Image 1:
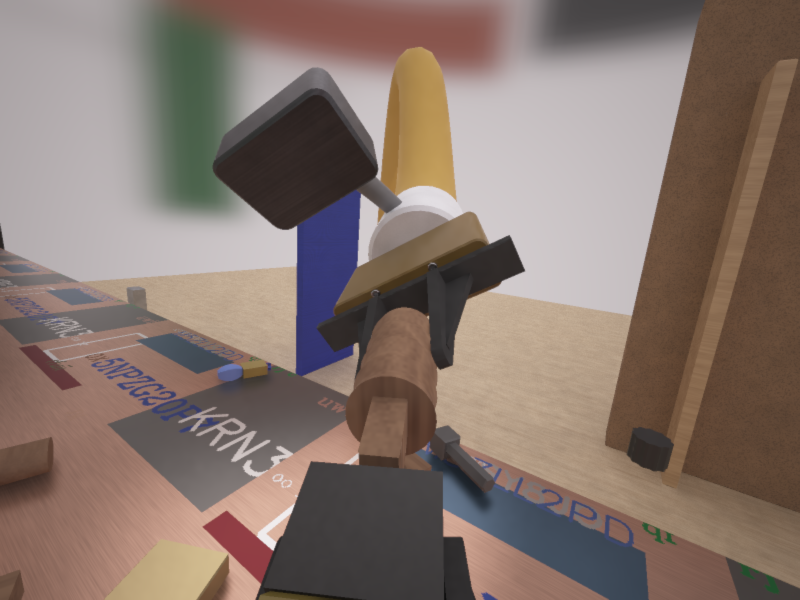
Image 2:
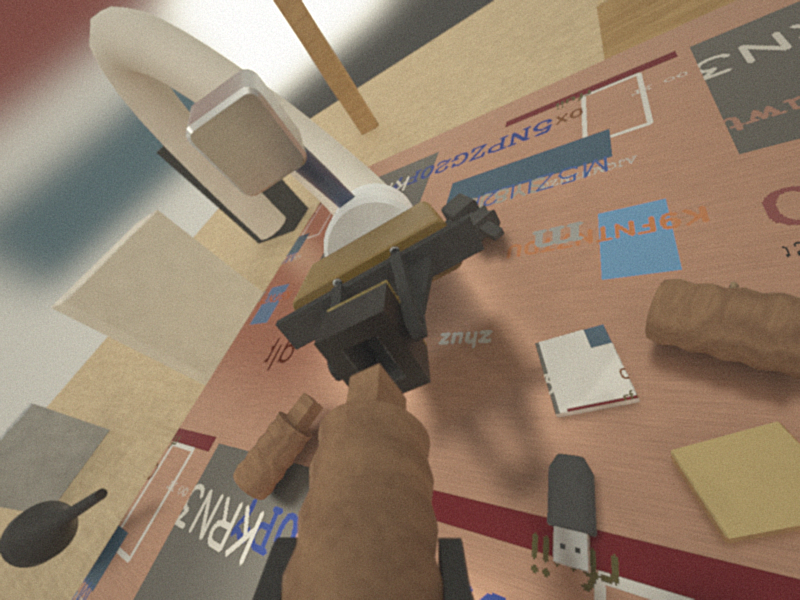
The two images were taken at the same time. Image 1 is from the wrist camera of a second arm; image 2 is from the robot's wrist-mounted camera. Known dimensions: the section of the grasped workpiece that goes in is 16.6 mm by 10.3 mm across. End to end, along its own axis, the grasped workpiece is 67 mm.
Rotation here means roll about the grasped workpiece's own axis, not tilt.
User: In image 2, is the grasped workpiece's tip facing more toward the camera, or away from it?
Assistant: Away
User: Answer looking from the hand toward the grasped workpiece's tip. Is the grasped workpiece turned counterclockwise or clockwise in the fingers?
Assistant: Counterclockwise
